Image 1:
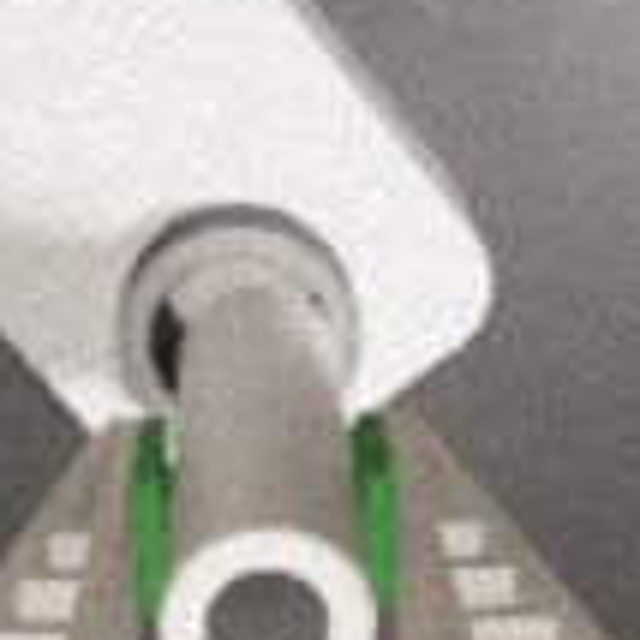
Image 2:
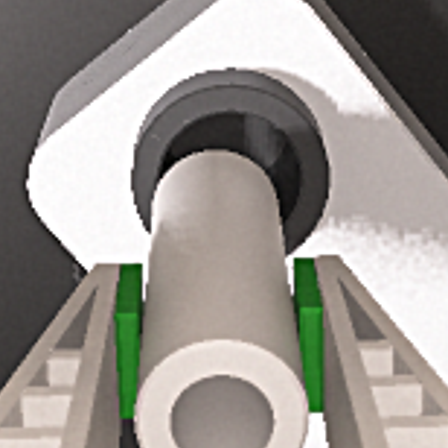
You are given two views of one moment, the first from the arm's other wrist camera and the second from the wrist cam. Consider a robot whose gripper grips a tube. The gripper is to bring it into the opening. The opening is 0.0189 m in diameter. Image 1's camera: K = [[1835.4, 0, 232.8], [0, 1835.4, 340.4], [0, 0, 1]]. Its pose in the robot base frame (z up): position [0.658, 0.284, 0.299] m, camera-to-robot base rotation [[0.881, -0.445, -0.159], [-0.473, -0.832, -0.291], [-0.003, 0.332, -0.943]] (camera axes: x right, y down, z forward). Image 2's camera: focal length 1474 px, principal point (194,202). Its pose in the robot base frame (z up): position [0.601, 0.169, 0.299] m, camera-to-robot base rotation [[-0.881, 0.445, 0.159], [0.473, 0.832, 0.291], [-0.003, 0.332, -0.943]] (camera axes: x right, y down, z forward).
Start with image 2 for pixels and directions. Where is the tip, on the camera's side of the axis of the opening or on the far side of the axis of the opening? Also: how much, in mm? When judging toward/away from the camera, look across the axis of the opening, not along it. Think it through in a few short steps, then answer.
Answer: Image 2: tip at (215,210), opening at (230,182)
Image 1: tip at (259,360), opening at (238,342)
Let g be the gap along the axis, d the offset away from image 2's camera, and s the offset to the right in image 2
s ≈ -2.1 mm
In image 2 it looks 3.5 mm out along the axis: 0.32 g + 0.95 d + 0.02 s = 3.5
In image 1 it looks 1.8 mm out along the axis: 0.33 g - 0.94 d + 0.05 s = 1.8
Solving: g = 8.4 mm, d = 0.9 mm
So: 0.9 mm to the far side
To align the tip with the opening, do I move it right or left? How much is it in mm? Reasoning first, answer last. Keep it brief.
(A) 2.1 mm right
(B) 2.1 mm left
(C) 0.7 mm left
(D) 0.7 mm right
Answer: Tip at (215,210), opening at (230,182)
Gap along the axis ≈ 8.3 mm
Pushed straight in, it lands at (214,189)
Its miss has a component of 16.0 px left
Scale that way ≈ 7.47 px/mm
Offset = 16.0 / 7.47 = 2.1 mm
So: A
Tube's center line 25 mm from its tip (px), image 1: (262,454)
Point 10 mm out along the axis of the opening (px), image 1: (238,374)
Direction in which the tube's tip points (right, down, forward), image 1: [0.00, -0.33, 0.94]
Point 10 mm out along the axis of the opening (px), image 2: (232,207)
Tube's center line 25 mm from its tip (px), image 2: (217,285)
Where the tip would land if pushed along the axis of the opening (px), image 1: (258,333)
